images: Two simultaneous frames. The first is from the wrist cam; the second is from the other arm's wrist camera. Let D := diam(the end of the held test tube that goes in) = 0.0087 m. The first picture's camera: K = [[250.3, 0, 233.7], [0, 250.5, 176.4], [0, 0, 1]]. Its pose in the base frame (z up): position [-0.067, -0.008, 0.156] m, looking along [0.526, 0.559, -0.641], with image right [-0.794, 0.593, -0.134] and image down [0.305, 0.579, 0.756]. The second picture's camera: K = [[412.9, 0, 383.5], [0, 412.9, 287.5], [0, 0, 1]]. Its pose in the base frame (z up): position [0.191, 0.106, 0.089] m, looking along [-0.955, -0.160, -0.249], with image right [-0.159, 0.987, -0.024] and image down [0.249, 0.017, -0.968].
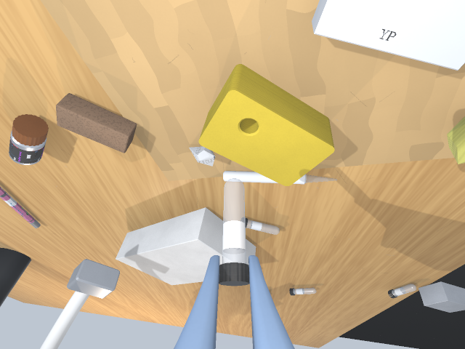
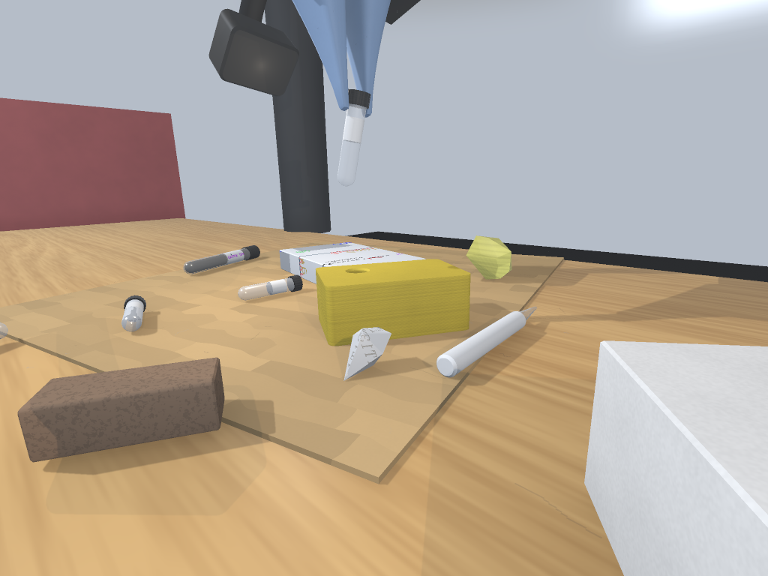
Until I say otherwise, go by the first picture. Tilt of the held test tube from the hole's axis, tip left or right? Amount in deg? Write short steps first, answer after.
Tip at (234, 179)
30 mm back along its center line: (234, 248)
If it were straight, that would be at (223, 243)
The difference has a component of 11.9 px right
At about 2.73 px/mm, that's 11.9 / 2.73 = 4.4 mm
Its tail end leans asin(4.4 / 30) = 8° that way, so its tip points left
=> 8° left
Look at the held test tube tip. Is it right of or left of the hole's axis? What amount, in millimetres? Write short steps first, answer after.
Tip at (234, 179), hole at (248, 127)
Gap along the axis ≈ 41.6 mm
Pushed straight in, it lands at (244, 121)
Its miss has a component of 5.3 px left
Scale that way ≈ 1.82 px/mm
Offset = 5.3 / 1.82 = 2.9 mm
=> 2.9 mm left
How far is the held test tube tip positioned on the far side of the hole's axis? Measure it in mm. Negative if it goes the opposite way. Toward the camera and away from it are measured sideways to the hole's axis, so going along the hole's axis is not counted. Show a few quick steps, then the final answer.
The first picture: tip at (234, 179), hole at (248, 127)
The second picture: tip at (345, 186), hole at (357, 270)
Let g be the gap along the axis, d the offset away from the first picture's camera, and s the offset to the right in the first picture
s ≈ -2.9 mm
In the first picture it looks 23.2 mm out along the axis: 0.62 g + 0.78 d + 0.01 s = 23.2
In the second picture it looks 40.9 mm out along the axis: 0.98 g - 0.17 d + 0.12 s = 40.9
Solving: g = 41.5 mm, d = -3.2 mm
=> -3.2
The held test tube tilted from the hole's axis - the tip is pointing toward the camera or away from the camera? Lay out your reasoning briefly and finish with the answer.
Tip at (234, 179)
30 mm back along its center line: (234, 248)
If it were straight, that would be at (223, 243)
The difference has a component of 4.9 px away from the camera
At about 1.17 px/mm, that's 4.9 / 1.17 = 4.2 mm
Its tail end leans asin(4.2 / 30) = 8° that way, so its tip points toward the camera
=> Toward
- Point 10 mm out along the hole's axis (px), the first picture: (247, 139)
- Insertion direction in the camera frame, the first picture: [0.13, -0.76, 0.64]
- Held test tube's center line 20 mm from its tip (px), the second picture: (351, 142)
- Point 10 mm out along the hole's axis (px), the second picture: (356, 250)
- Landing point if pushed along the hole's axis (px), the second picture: (348, 270)
